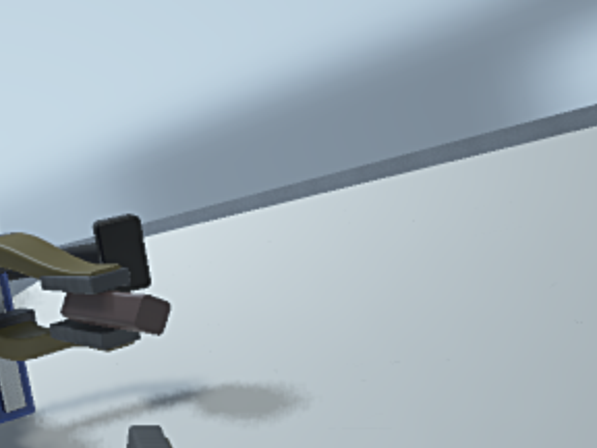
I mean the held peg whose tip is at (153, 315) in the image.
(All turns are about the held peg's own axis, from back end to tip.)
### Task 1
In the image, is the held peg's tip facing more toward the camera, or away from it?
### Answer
toward
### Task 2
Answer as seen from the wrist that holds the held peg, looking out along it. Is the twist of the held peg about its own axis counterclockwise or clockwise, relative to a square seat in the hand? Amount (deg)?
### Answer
31° counterclockwise
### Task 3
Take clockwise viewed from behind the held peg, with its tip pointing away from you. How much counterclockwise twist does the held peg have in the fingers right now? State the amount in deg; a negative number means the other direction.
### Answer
31
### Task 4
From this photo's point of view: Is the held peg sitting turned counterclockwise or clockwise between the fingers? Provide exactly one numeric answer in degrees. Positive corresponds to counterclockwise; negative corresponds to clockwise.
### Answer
-31
